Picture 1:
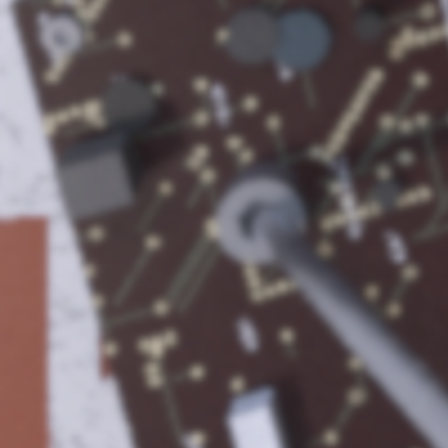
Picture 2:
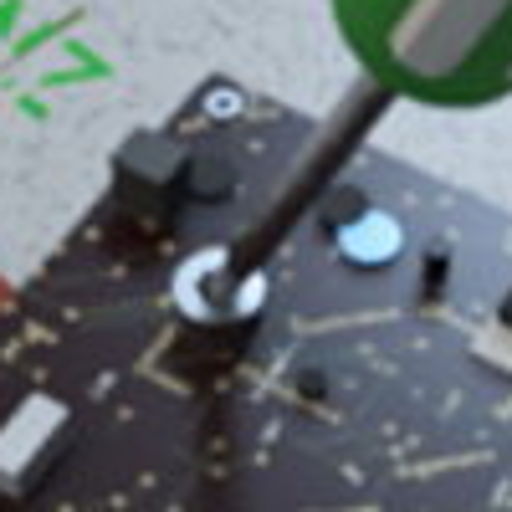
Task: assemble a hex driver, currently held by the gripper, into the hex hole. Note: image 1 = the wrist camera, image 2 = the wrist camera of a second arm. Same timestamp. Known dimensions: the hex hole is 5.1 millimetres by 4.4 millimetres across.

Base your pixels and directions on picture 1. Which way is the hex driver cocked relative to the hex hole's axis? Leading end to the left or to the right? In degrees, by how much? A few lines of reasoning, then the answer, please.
Leading end at (268, 224)
50 mm back along its center line: (425, 399)
If it were straight, that would be at (219, 405)
The difference has a component of 200.6 px to the right
At about 9.84 px/mm, that's 200.6 / 9.84 = 20.4 mm
Its tail end leans asin(20.4 / 50) = 24° that way, so its leading end points to the left
So: 24° left
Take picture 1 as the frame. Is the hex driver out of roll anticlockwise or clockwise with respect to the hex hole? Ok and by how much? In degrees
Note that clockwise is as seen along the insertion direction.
Unclear from this view: probably between 25° clockwise and 5° anticlockwise. A closer look or another angle would help.
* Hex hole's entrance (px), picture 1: (260, 221)
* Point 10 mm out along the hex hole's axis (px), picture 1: (251, 251)
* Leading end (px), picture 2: (223, 287)
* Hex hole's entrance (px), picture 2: (218, 286)
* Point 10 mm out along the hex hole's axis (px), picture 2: (216, 233)
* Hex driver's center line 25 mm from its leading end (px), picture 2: (274, 220)
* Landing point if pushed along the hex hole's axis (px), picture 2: (223, 292)
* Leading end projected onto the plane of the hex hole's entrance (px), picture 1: (268, 221)
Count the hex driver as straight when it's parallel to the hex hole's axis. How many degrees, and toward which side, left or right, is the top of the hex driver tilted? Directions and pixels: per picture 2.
13 degrees, right
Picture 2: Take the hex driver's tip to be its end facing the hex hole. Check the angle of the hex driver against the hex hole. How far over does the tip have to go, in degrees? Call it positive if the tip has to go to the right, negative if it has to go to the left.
+13°
